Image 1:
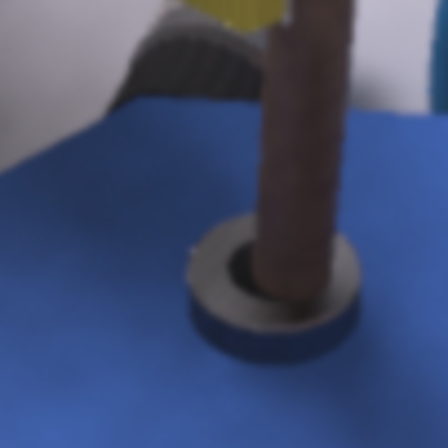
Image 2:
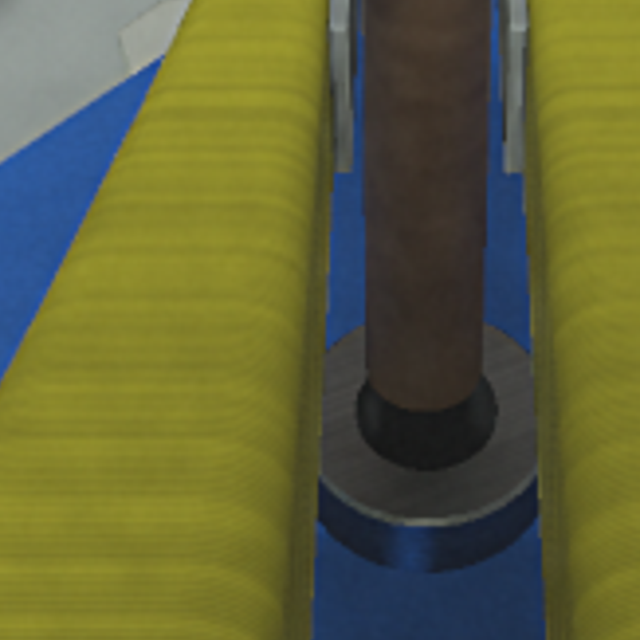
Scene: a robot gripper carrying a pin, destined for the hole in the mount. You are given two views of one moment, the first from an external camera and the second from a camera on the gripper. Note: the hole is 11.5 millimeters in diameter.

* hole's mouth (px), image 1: (274, 268)
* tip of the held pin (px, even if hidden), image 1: (291, 278)
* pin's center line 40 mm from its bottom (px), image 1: (311, 13)
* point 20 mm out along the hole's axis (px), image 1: (276, 135)
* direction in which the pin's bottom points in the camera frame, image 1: [-0.07, 0.58, 0.81]
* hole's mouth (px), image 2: (426, 409)
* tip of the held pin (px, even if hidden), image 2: (424, 375)
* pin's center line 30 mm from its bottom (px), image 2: (426, 85)
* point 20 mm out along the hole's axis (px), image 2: (426, 234)
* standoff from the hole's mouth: 0 mm
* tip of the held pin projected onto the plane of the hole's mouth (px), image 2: (424, 378)
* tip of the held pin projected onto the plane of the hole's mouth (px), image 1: (291, 280)
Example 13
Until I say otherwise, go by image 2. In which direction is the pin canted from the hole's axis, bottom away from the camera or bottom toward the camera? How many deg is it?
toward, 4 deg
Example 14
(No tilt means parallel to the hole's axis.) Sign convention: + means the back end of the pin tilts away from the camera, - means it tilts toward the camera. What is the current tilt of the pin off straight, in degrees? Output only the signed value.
+4
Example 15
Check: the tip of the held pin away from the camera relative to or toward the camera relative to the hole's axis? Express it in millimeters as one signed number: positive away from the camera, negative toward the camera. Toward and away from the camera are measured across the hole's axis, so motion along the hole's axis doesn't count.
3
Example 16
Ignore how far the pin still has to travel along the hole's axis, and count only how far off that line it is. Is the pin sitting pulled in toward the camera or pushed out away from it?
Pushed out away from the camera, 3 mm.
